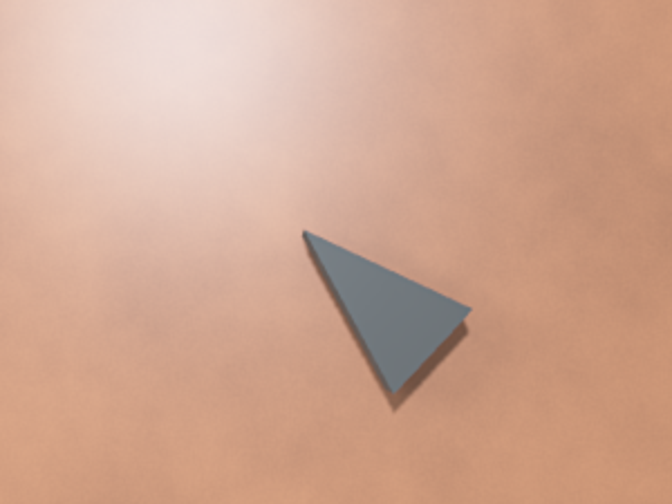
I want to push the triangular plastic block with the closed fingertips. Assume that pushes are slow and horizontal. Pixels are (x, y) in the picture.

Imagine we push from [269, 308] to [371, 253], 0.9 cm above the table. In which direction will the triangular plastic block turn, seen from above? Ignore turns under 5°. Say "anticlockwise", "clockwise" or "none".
clockwise

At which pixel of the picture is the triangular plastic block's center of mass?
[386, 311]

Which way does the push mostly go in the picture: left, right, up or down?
right
